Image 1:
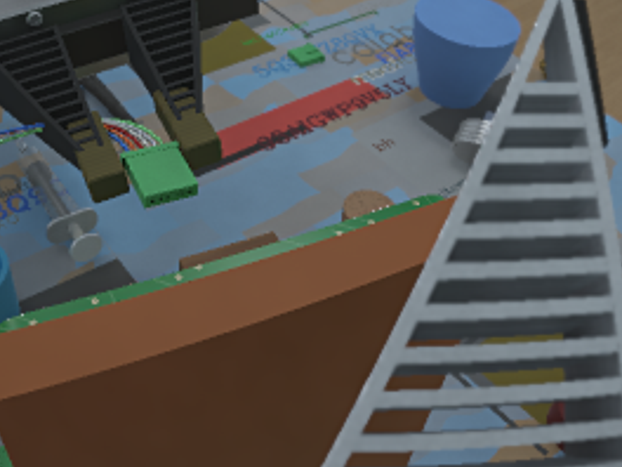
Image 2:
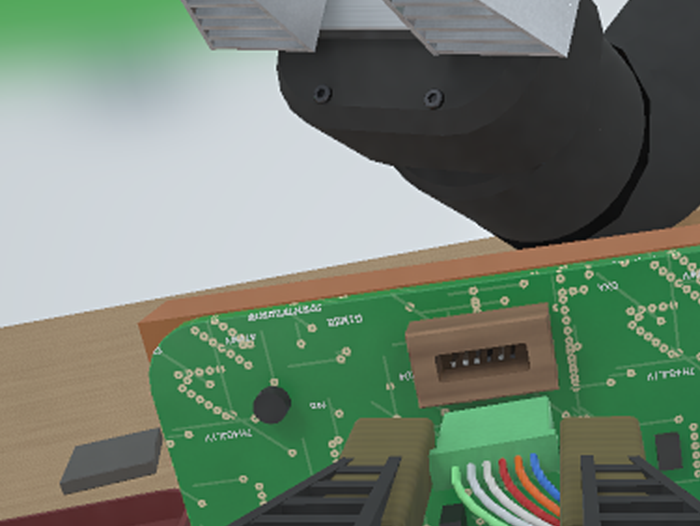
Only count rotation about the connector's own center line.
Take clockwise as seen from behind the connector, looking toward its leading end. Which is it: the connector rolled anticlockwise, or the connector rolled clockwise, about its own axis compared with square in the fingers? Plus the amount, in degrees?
anticlockwise, 9°

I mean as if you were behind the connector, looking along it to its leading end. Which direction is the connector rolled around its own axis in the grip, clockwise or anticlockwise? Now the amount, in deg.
anticlockwise, 9°

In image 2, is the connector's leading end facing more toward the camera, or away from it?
away
